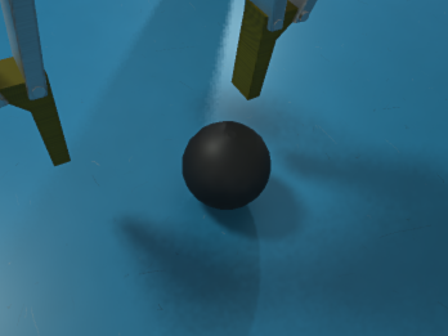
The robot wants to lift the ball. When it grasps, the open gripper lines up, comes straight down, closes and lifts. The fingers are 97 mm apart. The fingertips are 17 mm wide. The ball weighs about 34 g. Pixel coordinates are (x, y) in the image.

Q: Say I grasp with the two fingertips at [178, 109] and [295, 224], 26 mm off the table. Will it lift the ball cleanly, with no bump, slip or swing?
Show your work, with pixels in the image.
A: Way in: clear.
The fingers overlap it by 22 mm from their tips.
Width at the pads: 47 mm
Once gripped, the pads press on it about 10° from head-on.
Weight: about 34 g
Center of mass: [225, 165], 3 mm horizontally from the middle of where it's gripped
The pads can hold that.
Answer: Yes.
